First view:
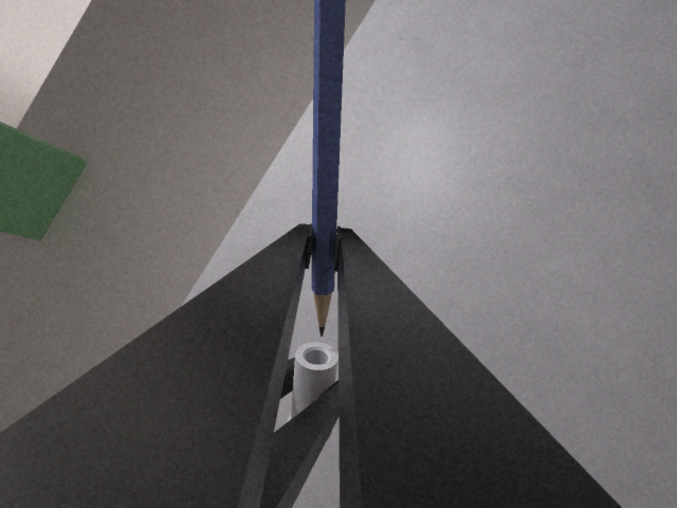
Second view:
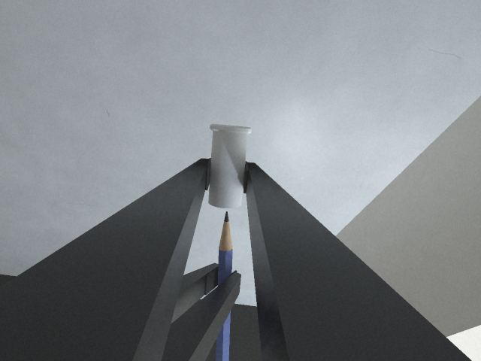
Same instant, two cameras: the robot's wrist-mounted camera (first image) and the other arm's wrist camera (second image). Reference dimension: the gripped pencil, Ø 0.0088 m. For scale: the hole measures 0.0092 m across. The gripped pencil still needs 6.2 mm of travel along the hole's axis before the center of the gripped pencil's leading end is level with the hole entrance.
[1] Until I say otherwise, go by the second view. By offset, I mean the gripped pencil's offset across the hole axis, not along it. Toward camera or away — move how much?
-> 4.1 mm toward the camera.
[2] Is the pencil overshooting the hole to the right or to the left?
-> right
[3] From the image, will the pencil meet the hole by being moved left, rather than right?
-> Yes
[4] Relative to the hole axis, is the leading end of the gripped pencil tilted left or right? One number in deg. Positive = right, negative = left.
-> -3
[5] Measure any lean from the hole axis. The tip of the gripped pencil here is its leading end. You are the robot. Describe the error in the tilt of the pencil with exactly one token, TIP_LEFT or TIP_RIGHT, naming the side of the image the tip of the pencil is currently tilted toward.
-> TIP_LEFT
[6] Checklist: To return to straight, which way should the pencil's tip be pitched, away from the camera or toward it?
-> The tip should be pitched 3° toward the camera.
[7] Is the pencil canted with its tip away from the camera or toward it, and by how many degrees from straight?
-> Tip away from the camera, 3°
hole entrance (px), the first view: (316, 355)
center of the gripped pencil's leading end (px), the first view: (321, 336)
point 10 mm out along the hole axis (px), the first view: (319, 334)
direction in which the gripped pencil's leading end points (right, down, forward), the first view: [-0.04, 0.93, 0.37]
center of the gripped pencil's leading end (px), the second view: (226, 211)
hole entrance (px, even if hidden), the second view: (224, 202)
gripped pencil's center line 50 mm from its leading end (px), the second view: (224, 295)
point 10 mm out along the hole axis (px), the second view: (223, 221)
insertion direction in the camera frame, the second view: [0.09, -0.97, -0.21]
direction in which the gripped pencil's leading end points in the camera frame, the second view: [0.04, -0.98, -0.17]
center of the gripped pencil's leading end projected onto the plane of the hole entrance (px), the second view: (227, 200)
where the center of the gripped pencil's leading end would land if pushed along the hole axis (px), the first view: (320, 349)
